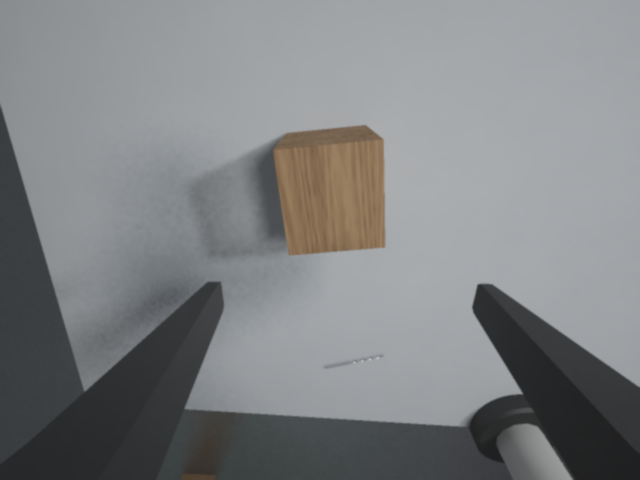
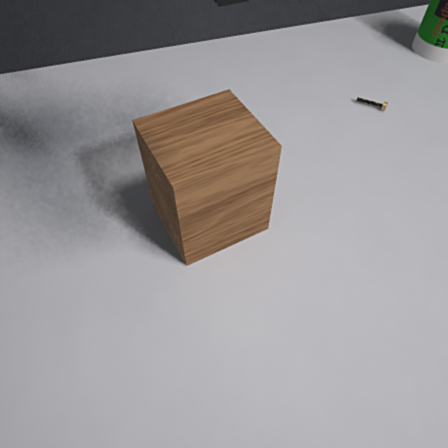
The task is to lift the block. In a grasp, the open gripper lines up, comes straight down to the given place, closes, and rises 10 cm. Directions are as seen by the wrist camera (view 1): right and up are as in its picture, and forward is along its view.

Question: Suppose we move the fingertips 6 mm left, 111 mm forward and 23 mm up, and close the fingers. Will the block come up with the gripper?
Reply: Yes.
